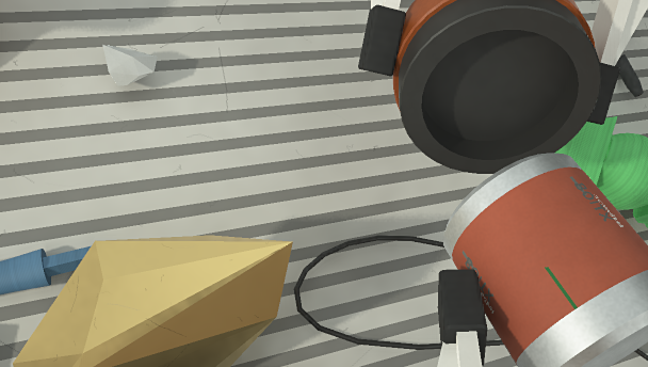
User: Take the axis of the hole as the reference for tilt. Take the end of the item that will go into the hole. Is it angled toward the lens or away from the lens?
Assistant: Toward the lens
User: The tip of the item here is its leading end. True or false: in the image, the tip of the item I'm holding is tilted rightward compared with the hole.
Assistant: False
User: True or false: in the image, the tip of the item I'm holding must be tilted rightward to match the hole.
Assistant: True
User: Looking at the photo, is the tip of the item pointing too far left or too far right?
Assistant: It's pointing too far left.
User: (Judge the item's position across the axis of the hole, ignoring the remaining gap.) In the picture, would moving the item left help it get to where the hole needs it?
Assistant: No
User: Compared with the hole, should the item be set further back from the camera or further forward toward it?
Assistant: Further forward
